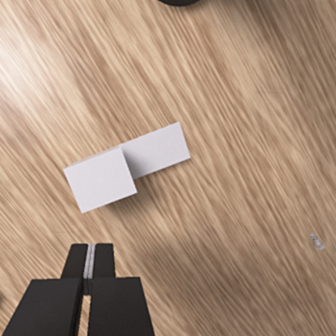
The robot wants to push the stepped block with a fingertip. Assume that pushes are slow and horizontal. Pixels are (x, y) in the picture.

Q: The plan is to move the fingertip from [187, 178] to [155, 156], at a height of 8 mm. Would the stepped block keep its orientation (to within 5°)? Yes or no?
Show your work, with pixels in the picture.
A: In the picture, it goes mostly left.
The center of mass is at [111, 170].
The push's line passes above the center of mass.
Pushing left, above the center of mass, turns it counterclockwise.
Answer: No
